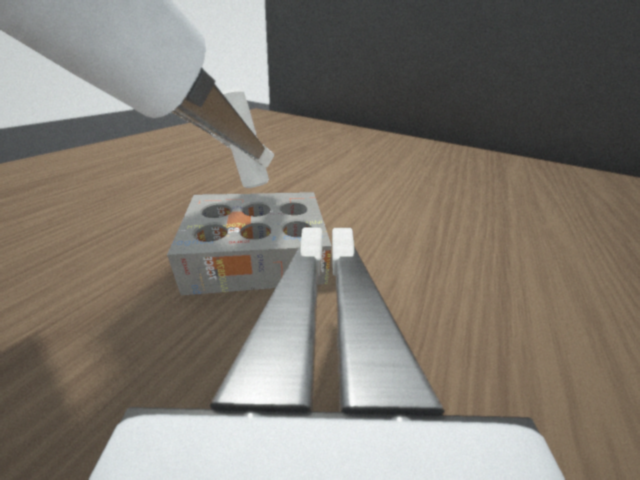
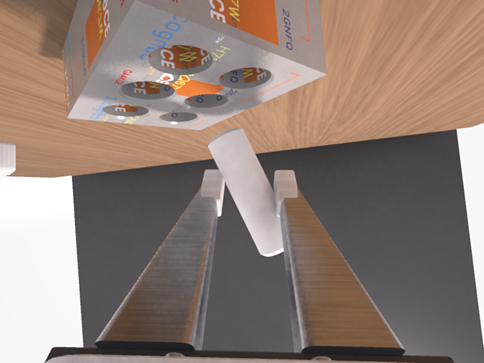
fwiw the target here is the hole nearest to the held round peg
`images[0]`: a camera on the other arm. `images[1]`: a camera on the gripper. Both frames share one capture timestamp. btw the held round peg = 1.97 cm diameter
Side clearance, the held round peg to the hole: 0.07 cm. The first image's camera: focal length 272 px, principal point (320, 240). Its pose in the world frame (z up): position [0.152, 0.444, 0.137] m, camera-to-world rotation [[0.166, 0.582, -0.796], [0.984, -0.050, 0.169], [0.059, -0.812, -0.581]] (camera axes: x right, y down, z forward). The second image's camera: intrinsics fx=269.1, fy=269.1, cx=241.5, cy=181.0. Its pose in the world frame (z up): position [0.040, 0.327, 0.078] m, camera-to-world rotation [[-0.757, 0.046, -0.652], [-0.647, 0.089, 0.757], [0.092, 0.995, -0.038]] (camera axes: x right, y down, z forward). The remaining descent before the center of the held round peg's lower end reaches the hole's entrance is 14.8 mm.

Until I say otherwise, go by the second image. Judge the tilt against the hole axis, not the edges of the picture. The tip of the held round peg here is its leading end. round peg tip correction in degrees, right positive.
21

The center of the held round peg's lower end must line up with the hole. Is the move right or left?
Left

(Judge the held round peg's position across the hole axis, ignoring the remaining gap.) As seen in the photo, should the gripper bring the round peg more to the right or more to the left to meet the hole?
It should bring it more to the left.

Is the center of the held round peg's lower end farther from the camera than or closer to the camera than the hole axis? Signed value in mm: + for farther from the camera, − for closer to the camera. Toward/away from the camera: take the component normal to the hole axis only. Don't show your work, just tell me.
+6.8

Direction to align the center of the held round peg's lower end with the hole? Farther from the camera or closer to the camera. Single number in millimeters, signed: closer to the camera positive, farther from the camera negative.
+6.8
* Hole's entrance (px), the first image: (256, 208)
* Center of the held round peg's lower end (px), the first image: (256, 185)
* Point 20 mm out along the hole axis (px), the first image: (254, 184)
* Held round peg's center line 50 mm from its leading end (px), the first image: (235, 113)
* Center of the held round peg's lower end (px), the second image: (224, 135)
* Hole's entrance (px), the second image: (206, 102)
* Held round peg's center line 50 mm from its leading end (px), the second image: (267, 224)
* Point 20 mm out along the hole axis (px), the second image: (210, 144)
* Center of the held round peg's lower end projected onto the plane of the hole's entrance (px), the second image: (221, 106)
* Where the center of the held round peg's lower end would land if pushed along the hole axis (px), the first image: (258, 202)

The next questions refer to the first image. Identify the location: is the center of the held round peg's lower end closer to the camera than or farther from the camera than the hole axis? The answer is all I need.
Farther

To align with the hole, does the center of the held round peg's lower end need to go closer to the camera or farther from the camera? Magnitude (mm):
Closer, 9.7 mm
